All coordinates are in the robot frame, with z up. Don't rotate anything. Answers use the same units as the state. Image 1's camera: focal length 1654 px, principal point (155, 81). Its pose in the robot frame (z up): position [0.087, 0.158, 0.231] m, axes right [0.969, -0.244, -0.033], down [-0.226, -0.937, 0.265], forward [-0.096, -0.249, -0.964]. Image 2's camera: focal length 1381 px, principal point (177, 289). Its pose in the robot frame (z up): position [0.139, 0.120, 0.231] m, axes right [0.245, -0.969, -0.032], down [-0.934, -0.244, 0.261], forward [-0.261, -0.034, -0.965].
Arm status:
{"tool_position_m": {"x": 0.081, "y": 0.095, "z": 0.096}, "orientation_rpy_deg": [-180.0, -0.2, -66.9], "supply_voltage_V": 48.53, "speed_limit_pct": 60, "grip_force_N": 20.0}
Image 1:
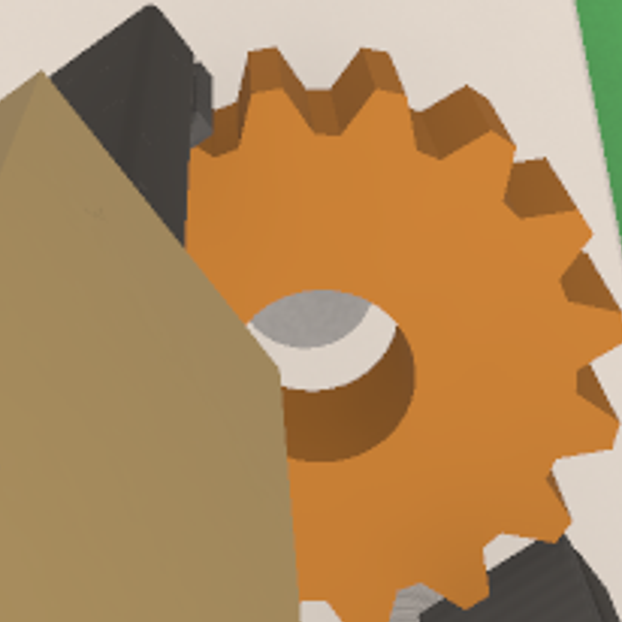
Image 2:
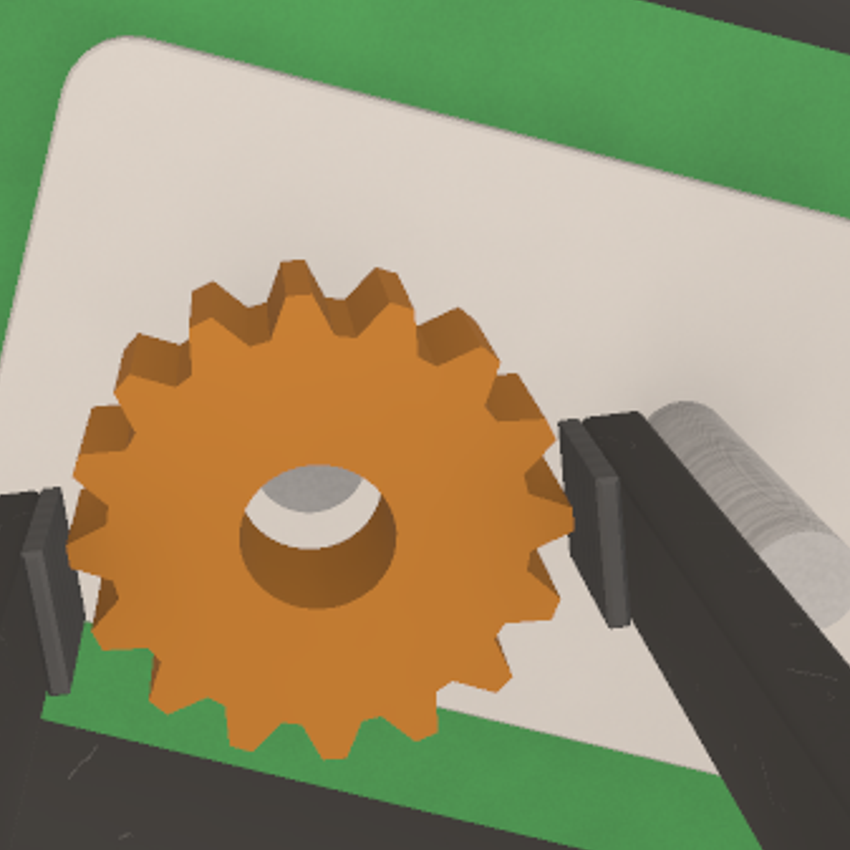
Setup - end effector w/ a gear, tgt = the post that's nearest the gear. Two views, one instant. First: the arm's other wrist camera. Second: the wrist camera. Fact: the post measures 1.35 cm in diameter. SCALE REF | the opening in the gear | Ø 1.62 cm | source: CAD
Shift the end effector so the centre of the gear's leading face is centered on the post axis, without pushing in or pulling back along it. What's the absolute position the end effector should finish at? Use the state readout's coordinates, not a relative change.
{"x": 0.081, "y": 0.095, "z": 0.096}
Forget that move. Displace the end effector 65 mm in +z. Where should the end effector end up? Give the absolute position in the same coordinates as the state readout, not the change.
{"x": 0.081, "y": 0.095, "z": 0.161}
